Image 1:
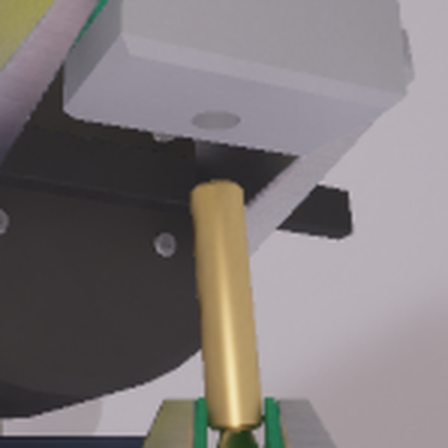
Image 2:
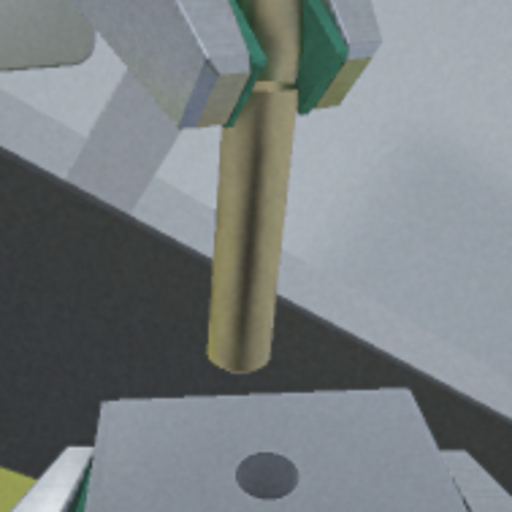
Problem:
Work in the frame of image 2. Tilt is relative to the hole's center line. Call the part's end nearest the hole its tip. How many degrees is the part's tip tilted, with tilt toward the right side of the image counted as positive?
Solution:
-4°
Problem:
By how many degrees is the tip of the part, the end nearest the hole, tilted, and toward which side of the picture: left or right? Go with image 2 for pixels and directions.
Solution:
4° to the left
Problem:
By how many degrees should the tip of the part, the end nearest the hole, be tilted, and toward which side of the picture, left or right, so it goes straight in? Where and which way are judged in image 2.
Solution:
4° to the right
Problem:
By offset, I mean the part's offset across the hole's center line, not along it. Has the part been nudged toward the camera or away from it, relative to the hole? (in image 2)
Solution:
Away from it
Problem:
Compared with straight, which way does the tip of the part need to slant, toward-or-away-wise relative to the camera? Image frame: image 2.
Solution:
Away from the camera
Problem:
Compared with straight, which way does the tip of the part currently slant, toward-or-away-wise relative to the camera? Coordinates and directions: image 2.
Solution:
Toward the camera
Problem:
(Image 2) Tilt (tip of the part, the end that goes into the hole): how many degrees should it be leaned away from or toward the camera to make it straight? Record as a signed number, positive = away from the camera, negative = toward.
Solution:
2°
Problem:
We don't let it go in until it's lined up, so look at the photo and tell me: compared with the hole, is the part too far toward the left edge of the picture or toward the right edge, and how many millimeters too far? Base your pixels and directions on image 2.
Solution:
Toward the left edge, 3.4 mm
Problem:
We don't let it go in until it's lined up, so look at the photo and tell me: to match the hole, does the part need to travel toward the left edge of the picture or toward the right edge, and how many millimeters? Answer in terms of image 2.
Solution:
Toward the right edge, 3.4 mm
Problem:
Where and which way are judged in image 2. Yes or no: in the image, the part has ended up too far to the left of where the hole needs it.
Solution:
Yes
